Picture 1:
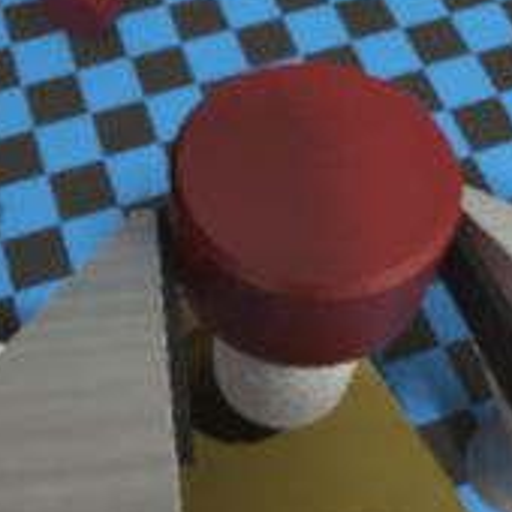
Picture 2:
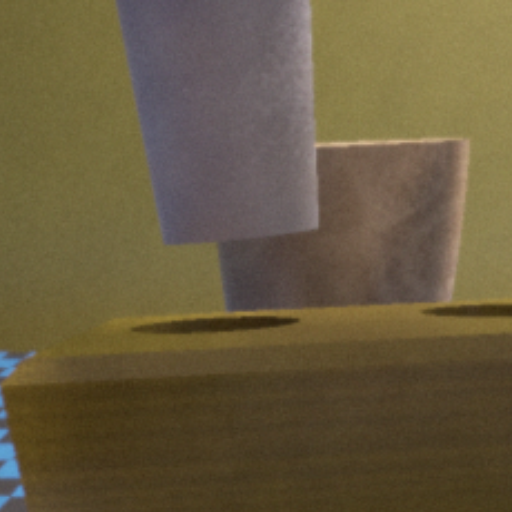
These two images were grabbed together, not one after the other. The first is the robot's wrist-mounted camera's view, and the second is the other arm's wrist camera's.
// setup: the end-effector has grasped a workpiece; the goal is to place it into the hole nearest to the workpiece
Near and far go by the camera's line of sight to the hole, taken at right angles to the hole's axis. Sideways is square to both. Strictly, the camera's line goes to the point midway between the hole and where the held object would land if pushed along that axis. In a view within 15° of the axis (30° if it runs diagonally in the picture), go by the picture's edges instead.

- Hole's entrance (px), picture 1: (237, 377)
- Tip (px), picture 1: (281, 362)
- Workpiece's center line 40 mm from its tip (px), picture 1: (311, 191)
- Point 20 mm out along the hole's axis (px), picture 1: (257, 316)
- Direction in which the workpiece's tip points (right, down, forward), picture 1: [-0.03, 0.53, 0.85]
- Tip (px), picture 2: (241, 234)
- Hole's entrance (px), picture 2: (216, 324)
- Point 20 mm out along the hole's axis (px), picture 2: (199, 126)
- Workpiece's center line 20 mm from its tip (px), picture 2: (215, 20)
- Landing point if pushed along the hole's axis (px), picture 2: (246, 320)
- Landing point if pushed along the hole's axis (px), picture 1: (270, 389)

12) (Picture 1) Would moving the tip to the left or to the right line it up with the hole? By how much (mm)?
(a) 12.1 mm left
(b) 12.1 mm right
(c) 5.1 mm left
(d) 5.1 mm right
c

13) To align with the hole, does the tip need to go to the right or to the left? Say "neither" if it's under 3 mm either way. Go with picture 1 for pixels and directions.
Left

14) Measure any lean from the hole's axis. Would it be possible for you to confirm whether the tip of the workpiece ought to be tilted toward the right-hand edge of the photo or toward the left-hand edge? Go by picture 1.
It ought to be tilted toward the left-hand edge.

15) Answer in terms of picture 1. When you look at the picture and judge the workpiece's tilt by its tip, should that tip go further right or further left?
The tip should go further left.
